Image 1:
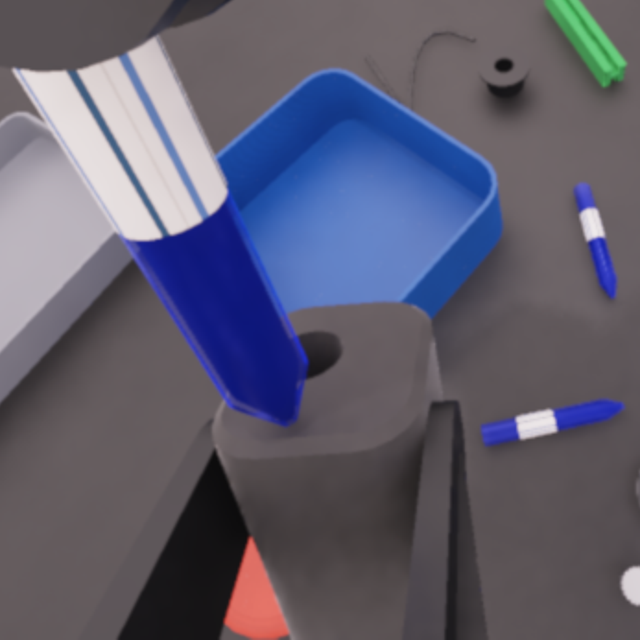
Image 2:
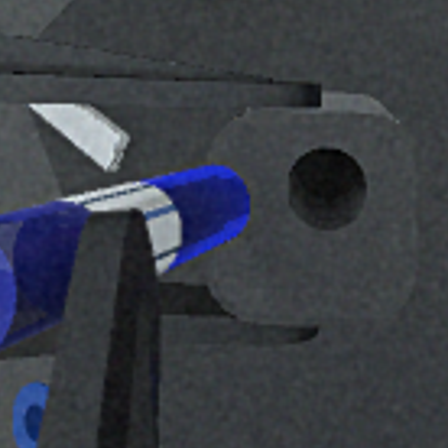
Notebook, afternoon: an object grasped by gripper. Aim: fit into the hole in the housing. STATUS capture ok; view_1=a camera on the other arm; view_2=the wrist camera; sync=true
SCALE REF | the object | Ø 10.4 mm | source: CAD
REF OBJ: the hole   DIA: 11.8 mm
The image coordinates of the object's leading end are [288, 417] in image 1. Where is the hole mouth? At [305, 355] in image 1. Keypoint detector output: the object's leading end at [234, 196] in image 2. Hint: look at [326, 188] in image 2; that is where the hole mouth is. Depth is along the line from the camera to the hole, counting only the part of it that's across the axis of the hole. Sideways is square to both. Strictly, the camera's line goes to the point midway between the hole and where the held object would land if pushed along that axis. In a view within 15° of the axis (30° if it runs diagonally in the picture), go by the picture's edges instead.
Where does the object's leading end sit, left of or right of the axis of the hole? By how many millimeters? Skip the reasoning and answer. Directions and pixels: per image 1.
4.6 mm left
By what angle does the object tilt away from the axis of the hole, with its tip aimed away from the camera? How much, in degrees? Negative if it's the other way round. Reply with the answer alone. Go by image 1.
+10
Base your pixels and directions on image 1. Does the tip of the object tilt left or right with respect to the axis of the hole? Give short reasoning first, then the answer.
Tip at [288, 417]
30 mm back along its center line: [201, 257]
If it were straight, that would be at [228, 224]
The difference has a component of 32.8 px left
At about 10.03 px/mm, that's 32.8 / 10.03 = 3.3 mm
Its rear end leans asin(3.3 / 30) = 6° that way, so its tip points right
So: right
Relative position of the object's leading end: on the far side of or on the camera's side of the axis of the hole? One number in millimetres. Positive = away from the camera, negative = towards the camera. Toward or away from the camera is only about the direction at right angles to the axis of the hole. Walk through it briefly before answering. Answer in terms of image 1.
Tip at [288, 417], hole at [305, 355]
Gap along the axis ≈ 0.6 mm
Pushed straight in, it lands at [289, 420]
Its miss has a component of 55.8 px towards the camera
Scale that way ≈ 4.36 px/mm
Offset = 55.8 / 4.36 = 12.8 mm
So: -12.8
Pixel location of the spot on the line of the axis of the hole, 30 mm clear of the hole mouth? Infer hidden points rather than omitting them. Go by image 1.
[257, 181]
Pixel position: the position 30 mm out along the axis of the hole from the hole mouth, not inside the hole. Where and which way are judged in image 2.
[325, 221]
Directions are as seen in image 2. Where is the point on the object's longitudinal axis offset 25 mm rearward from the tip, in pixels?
[174, 217]
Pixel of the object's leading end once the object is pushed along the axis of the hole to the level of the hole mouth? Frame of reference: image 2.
[234, 196]
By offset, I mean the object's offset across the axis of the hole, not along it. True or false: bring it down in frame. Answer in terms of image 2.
False
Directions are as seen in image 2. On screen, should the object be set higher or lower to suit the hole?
higher
